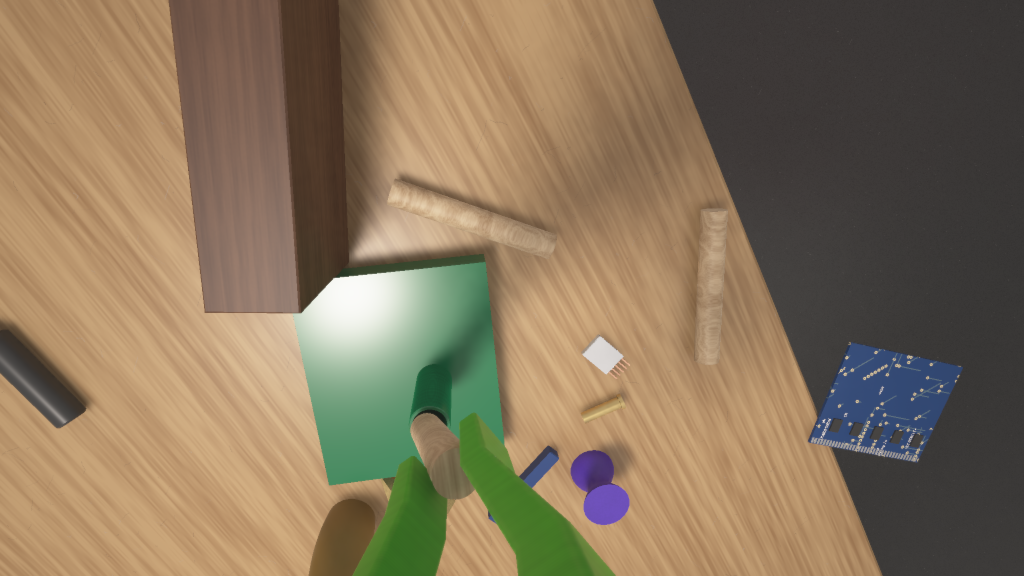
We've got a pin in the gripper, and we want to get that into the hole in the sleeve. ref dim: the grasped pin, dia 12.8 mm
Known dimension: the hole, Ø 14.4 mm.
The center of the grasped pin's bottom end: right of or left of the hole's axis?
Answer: Left
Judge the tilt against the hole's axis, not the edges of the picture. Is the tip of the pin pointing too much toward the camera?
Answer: No
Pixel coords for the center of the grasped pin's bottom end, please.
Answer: [426, 429]
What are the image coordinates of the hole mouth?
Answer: [429, 425]
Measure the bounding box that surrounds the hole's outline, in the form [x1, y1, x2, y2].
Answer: [412, 409, 447, 440]
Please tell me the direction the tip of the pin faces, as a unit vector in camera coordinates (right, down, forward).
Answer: [-0.25, 0.12, 0.96]
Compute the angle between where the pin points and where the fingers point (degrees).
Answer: 24
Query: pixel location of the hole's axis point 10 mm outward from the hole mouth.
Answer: [428, 438]
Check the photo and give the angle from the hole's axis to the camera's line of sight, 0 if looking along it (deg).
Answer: 30
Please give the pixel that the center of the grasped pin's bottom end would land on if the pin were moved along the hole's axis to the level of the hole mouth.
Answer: [426, 425]
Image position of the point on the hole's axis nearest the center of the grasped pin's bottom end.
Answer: [429, 428]
